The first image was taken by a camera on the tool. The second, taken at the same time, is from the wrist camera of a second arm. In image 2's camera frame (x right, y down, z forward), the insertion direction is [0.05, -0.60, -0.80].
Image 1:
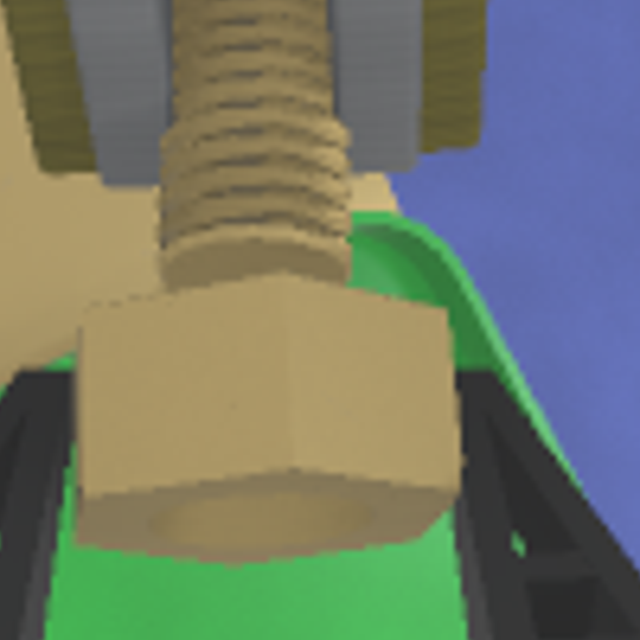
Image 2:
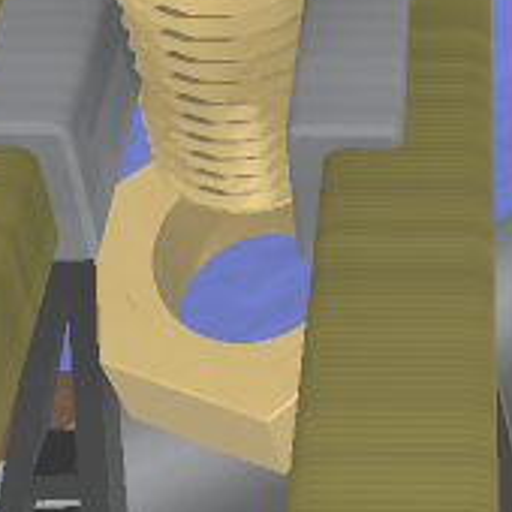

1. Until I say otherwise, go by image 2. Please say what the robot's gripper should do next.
Tilt the gripped nut's back end 3.0° left, pivoting on its leading end. Move the gripped nut 1.3 mm right and 6.4 mm farther from the camera. Then push it straight on.
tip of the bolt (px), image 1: (254, 276)
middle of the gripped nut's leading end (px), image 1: (252, 343)
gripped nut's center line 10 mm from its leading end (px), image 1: (258, 474)
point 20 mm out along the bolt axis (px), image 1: (254, 520)
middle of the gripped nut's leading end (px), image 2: (249, 251)
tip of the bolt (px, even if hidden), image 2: (247, 133)
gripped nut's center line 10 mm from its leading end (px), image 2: (262, 299)
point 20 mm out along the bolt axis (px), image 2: (262, 246)
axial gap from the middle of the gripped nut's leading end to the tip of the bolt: 8.2 mm
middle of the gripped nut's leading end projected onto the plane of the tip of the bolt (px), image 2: (241, 203)
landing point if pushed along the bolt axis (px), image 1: (252, 242)
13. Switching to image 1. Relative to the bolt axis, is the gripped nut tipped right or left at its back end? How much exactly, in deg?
right, 2.7°
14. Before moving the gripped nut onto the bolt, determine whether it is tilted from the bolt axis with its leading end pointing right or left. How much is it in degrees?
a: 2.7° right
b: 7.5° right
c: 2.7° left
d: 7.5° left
c
